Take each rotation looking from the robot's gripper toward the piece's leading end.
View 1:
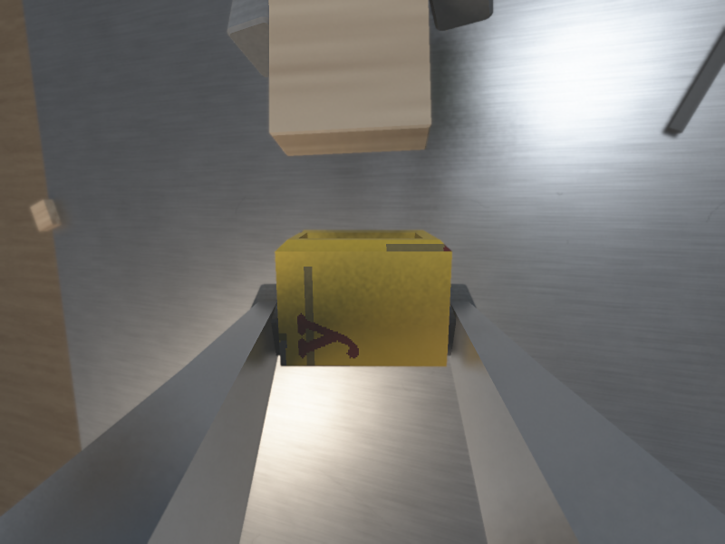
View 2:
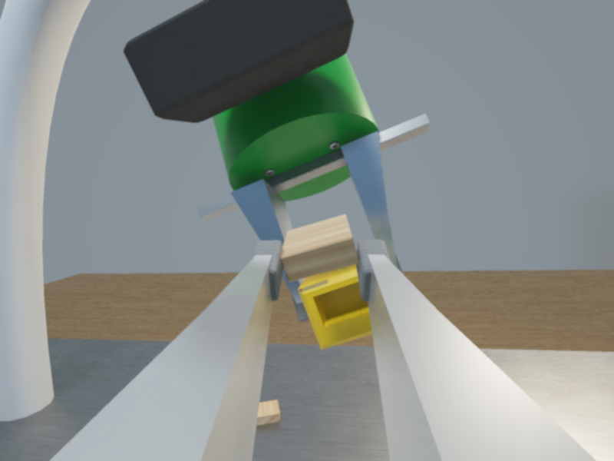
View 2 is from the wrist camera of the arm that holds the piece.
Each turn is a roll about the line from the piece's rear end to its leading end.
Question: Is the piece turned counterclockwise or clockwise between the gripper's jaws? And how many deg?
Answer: Counterclockwise, 17 deg
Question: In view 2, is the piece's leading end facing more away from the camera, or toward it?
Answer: Away
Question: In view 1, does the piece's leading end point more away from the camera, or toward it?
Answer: Toward
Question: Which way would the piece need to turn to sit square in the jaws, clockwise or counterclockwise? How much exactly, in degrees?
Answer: Clockwise, 17 deg
